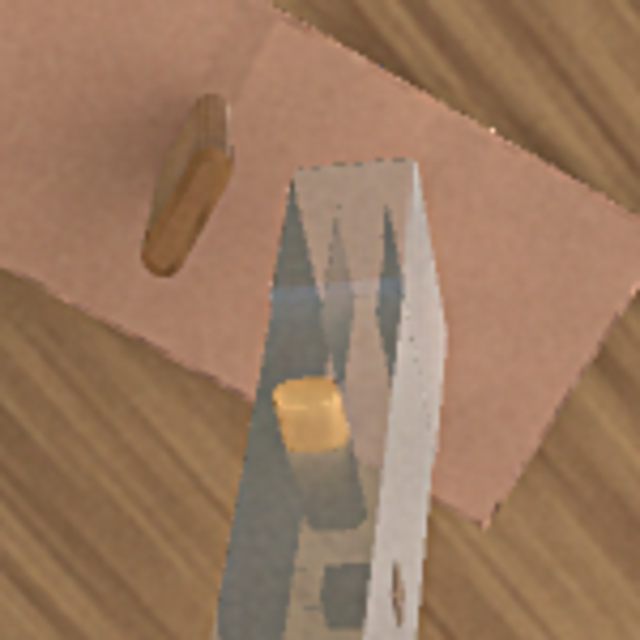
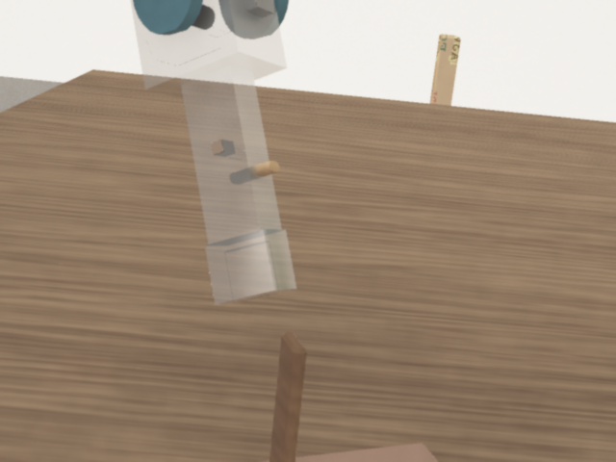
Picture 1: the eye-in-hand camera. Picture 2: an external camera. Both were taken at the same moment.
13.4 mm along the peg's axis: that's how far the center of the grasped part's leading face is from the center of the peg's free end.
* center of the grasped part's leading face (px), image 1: (372, 255)
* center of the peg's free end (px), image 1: (186, 214)
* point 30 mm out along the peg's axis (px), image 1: (178, 288)
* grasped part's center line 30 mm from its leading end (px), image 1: (330, 560)
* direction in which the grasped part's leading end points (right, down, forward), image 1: [0.14, -0.73, 0.67]
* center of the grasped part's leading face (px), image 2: (256, 297)
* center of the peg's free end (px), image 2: (294, 340)
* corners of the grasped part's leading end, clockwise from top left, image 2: (213, 305), (276, 291), (298, 289), (237, 303)
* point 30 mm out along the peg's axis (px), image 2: (307, 215)
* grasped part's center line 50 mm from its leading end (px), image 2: (216, 75)
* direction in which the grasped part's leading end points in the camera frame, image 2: [0.18, 0.98, -0.12]
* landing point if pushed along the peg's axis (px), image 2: (251, 354)
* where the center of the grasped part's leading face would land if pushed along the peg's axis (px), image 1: (359, 224)
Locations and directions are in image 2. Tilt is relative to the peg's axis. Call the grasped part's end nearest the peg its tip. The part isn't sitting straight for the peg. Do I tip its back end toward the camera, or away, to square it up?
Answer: Toward
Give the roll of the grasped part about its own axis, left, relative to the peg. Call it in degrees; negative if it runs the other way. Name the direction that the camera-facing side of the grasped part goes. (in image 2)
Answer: -40
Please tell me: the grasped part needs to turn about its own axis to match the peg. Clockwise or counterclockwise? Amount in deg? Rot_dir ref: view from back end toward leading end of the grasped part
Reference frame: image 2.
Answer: clockwise, 40 degrees
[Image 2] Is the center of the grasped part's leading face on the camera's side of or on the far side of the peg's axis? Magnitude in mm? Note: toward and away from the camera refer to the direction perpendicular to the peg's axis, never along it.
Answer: camera's side, 9.7 mm
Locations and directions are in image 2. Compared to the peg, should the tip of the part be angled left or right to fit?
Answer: Left.
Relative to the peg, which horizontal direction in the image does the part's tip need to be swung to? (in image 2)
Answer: Left
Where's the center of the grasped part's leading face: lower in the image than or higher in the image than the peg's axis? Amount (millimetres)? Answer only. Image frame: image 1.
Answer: lower, 0.7 mm
